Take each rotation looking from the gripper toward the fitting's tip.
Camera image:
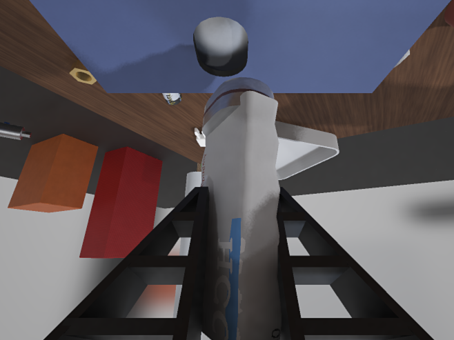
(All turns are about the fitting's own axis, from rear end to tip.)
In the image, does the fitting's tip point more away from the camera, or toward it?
Away
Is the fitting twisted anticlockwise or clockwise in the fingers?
Clockwise
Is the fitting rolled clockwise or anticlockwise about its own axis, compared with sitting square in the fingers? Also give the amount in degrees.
29.5° clockwise
